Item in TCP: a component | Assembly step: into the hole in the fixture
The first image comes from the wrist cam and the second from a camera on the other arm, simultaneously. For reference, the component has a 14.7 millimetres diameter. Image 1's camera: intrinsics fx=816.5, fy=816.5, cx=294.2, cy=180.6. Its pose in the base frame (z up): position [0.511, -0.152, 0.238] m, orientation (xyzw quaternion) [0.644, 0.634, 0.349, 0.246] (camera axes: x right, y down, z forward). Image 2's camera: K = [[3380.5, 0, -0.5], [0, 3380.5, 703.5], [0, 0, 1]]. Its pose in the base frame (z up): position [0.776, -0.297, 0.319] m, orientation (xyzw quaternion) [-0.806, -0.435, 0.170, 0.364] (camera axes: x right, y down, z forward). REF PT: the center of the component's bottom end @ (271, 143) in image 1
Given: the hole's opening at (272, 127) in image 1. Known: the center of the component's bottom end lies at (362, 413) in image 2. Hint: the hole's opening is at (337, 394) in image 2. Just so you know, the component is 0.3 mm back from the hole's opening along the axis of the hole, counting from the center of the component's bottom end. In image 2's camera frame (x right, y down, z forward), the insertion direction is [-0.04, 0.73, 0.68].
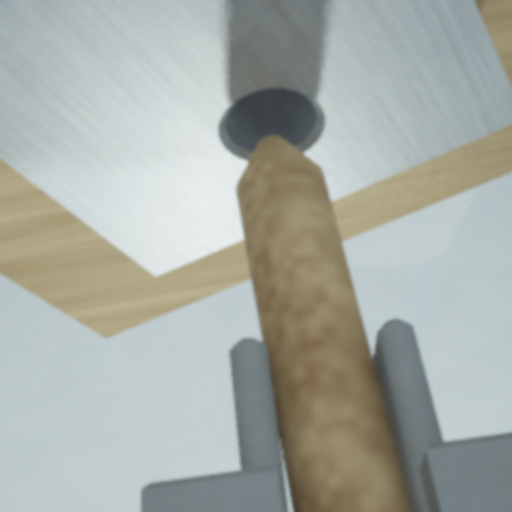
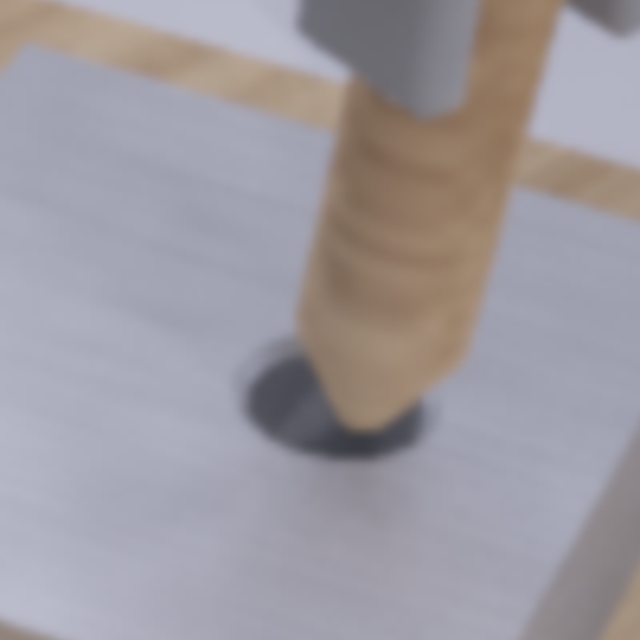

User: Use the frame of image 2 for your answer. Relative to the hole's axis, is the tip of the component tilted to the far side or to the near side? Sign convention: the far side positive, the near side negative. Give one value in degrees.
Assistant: 0

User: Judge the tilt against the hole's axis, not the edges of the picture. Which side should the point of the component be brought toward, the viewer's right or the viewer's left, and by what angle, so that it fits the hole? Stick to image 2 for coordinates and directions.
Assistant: The viewer's right, 4°

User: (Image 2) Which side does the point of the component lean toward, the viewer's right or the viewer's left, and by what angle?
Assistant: The viewer's left, 4°

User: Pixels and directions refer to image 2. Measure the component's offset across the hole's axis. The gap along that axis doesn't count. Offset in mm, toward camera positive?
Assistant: 3 mm

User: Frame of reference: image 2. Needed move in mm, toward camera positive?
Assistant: -3 mm

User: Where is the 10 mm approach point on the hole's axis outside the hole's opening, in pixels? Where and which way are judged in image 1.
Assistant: (279, 173)

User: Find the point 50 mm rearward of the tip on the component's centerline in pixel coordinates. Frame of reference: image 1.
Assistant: (334, 431)

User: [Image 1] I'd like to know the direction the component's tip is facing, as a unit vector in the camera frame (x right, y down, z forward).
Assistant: [-0.19, -0.79, 0.58]

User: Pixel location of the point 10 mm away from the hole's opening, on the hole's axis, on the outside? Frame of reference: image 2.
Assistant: (350, 298)

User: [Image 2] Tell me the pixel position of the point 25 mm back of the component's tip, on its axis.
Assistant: (422, 168)

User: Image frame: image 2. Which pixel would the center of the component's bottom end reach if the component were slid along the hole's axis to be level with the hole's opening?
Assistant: (361, 416)

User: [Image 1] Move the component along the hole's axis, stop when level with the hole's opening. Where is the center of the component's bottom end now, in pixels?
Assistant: (270, 141)
